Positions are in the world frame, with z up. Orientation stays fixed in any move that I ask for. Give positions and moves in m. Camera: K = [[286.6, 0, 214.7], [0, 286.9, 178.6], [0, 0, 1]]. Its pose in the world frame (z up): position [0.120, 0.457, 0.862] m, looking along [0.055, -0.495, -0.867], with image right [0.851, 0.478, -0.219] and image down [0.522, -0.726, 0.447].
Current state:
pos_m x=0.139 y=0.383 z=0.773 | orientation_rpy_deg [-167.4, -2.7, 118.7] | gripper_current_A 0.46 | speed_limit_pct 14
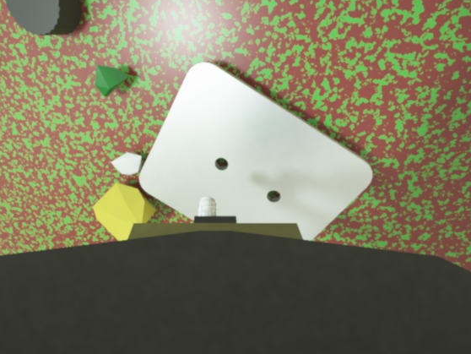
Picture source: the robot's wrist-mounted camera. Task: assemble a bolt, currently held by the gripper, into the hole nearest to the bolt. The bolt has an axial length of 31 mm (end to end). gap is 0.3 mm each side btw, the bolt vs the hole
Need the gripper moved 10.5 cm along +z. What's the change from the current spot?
x=0.000 y=0.000 z=0.105
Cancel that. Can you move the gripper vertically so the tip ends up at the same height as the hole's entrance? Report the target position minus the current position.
x=0.000 y=0.000 z=-0.045
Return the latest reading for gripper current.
0.46 A
